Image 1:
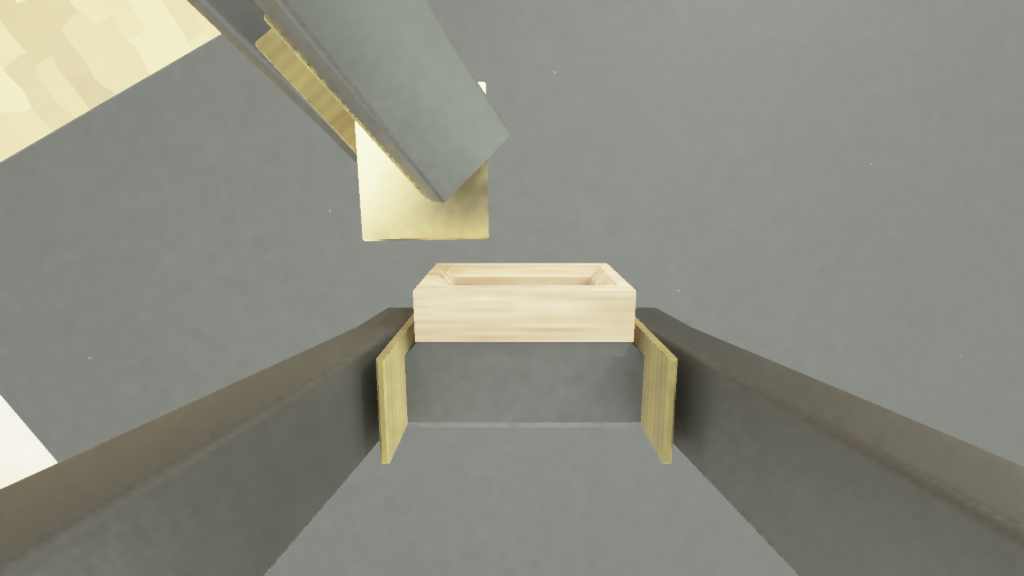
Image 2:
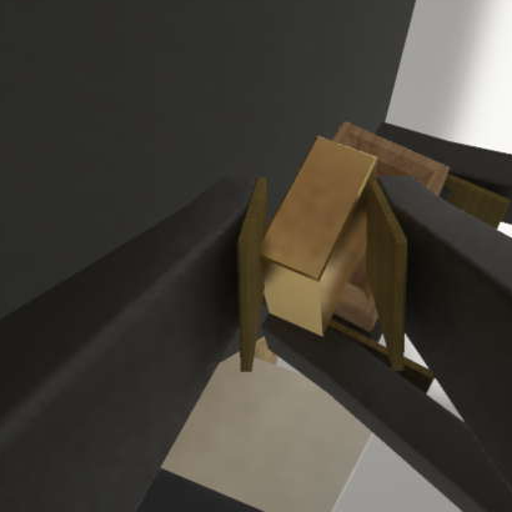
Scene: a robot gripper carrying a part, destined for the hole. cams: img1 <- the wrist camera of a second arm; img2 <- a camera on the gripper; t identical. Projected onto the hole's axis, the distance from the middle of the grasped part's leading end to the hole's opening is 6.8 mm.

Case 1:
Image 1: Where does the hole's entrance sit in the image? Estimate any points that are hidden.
(523,274)
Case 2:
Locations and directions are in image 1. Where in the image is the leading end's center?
(428,237)
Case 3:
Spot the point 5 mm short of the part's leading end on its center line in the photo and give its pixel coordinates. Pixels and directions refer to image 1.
(427,208)
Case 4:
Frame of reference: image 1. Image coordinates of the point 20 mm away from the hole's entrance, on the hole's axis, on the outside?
(523,159)
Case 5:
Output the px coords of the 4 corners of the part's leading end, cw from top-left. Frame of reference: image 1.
(362,241), (374,236), (487,234), (488,238)
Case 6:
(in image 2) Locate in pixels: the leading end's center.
(321,270)
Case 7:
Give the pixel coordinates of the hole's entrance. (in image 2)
(357,209)
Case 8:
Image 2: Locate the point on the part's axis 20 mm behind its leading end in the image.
(318,218)
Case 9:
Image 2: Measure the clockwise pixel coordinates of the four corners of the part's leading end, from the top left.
(320,210), (370,230), (322,336), (269,313)
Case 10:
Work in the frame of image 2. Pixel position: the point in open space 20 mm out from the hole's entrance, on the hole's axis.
(364,155)
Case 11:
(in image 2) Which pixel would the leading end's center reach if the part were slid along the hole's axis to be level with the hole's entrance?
(321,284)
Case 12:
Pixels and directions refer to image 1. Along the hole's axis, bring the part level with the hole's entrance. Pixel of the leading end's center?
(430,275)
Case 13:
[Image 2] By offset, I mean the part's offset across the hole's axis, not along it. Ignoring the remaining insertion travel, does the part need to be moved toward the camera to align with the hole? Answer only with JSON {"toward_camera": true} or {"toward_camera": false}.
{"toward_camera": false}
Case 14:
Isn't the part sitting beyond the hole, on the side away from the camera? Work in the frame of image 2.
No
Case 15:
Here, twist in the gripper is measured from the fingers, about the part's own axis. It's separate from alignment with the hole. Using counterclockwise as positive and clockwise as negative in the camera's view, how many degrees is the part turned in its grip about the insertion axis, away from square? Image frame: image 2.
-25°
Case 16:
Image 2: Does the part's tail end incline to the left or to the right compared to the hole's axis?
Left
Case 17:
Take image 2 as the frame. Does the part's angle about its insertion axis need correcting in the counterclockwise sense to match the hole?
No.
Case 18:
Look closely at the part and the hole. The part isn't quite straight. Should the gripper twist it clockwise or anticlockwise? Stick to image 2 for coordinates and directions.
clockwise
